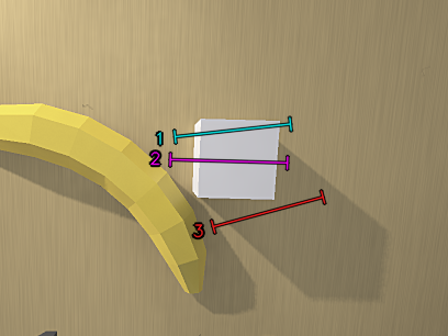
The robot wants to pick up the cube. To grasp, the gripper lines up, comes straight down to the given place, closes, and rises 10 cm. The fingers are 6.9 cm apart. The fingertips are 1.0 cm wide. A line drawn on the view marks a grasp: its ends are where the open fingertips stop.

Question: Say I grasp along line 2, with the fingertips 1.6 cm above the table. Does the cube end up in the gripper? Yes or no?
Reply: Yes
